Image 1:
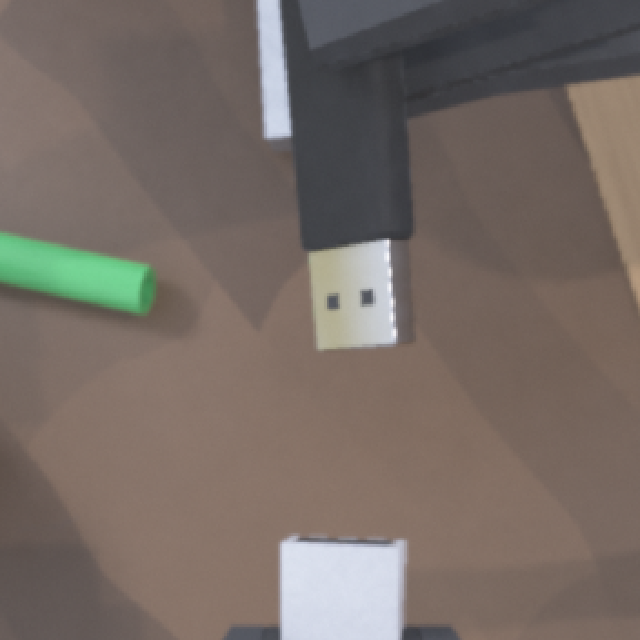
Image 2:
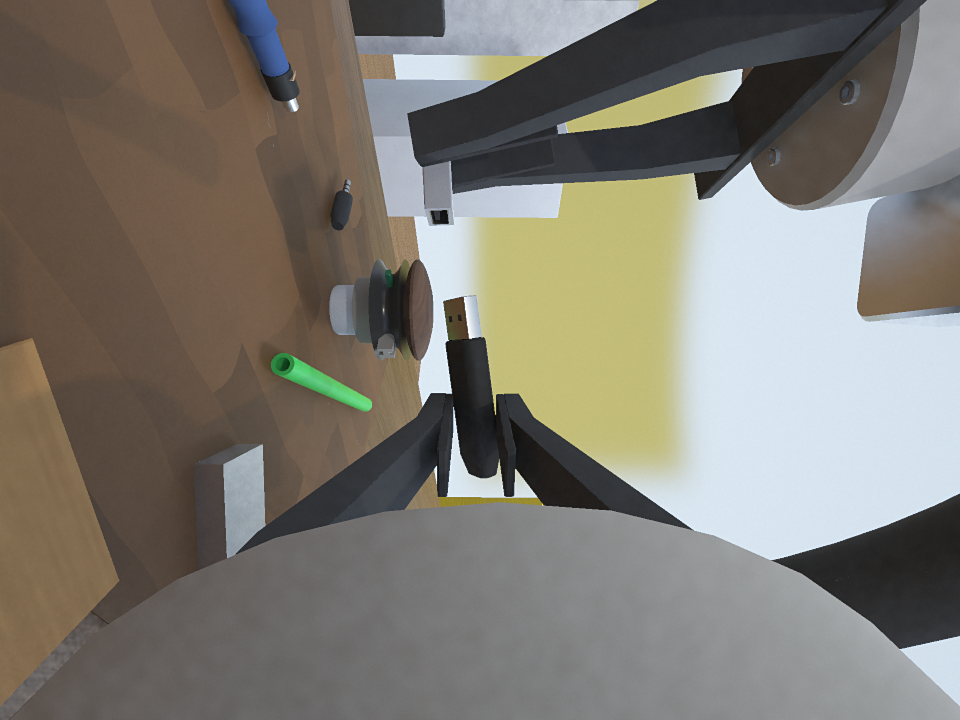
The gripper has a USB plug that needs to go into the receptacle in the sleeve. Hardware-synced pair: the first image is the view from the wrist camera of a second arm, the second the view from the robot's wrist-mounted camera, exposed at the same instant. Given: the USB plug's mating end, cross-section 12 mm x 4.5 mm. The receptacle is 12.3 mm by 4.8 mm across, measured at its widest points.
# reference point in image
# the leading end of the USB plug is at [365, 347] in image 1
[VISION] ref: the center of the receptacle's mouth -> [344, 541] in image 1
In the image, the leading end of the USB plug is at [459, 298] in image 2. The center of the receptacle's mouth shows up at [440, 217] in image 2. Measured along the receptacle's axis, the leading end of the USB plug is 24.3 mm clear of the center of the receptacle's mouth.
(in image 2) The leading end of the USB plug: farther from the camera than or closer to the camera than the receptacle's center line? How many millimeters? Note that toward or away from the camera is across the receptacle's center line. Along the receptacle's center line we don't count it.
2.8 mm closer
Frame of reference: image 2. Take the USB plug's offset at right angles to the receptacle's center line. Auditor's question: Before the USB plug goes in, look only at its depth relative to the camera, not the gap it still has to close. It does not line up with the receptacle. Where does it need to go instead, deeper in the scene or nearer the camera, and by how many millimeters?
Deeper in the scene, 2.8 mm
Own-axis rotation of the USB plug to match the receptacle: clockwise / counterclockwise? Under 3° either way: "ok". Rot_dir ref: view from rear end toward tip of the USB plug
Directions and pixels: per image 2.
counterclockwise
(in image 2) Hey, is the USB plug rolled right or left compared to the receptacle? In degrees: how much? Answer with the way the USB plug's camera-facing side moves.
31.2° right
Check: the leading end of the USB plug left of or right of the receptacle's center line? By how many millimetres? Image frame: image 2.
4.3 mm right
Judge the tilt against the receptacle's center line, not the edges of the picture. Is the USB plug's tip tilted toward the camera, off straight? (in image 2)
Yes.
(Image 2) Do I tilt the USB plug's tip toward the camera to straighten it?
No.
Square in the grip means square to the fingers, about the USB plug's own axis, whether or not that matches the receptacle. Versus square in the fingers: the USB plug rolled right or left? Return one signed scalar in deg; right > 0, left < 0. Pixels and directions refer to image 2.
+31.8
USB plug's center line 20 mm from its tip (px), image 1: [351, 173]
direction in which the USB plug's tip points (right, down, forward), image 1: [0.09, 0.97, 0.21]
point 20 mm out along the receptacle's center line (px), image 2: [443, 285]
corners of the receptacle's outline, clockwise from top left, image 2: [430, 210], [447, 209], [449, 223], [433, 224]
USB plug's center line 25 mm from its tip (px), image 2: [470, 383]
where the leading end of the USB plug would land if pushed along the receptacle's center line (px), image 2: [454, 213]
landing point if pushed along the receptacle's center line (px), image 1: [361, 547]
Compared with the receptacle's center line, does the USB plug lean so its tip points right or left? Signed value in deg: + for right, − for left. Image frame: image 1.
+6.0
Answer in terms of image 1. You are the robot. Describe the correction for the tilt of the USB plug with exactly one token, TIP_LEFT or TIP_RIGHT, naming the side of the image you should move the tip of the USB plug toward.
TIP_LEFT
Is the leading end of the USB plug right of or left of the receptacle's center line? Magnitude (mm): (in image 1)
2.1 mm right
